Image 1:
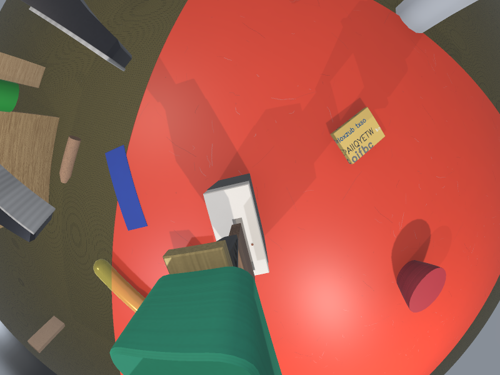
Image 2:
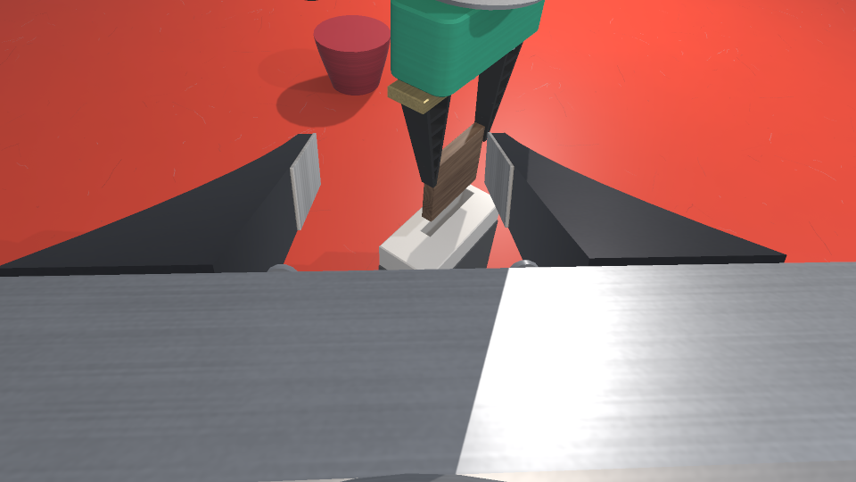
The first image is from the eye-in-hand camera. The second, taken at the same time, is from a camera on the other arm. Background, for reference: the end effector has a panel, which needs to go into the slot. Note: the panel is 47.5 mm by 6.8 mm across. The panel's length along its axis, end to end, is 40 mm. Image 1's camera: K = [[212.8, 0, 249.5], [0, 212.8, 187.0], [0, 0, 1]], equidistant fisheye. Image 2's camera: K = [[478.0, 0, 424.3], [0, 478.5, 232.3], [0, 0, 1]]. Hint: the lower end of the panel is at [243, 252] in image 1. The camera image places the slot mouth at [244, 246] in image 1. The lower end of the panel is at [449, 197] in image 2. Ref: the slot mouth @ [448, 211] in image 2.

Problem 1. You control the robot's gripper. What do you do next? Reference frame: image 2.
It's lined up and straight, so push it straight in.
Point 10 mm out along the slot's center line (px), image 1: [243, 251]
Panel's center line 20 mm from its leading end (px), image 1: [242, 265]
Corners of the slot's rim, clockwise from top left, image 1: [232, 219], [241, 217], [255, 269], [246, 271]
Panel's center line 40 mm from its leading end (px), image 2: [456, 144]
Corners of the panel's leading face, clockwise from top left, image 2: [421, 216], [466, 174], [475, 179], [431, 222]
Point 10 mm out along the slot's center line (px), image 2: [449, 199]
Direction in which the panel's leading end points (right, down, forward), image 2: [-0.05, 0.66, 0.75]
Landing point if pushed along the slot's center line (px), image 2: [448, 210]
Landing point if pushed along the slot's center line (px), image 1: [244, 246]
